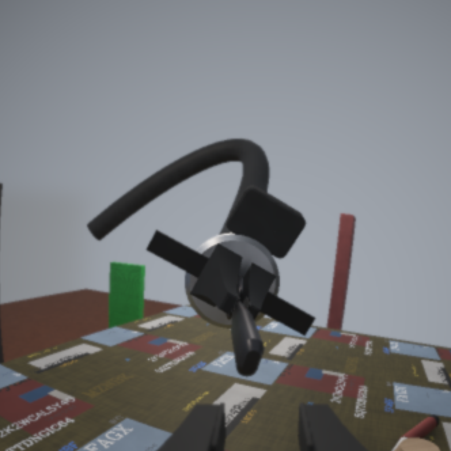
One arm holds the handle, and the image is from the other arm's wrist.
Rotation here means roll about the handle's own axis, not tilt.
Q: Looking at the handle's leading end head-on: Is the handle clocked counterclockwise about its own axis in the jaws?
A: yes

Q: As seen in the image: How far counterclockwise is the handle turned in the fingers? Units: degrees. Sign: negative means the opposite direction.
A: 11

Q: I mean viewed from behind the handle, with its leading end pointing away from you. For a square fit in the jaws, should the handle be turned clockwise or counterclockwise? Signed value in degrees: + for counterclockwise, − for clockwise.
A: 11

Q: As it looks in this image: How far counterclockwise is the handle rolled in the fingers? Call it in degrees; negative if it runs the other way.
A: 11
